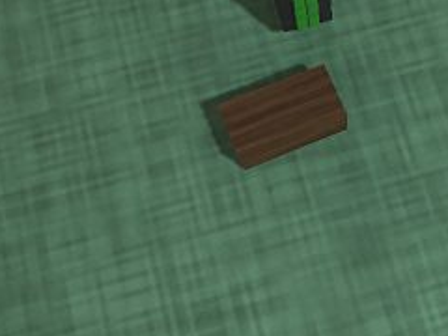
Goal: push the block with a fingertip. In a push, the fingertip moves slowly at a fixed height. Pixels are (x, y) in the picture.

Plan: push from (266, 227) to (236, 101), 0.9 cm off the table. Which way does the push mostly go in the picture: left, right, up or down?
up

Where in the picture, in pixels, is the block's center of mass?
(283, 117)

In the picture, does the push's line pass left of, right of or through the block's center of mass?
Left of it

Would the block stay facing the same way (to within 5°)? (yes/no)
no
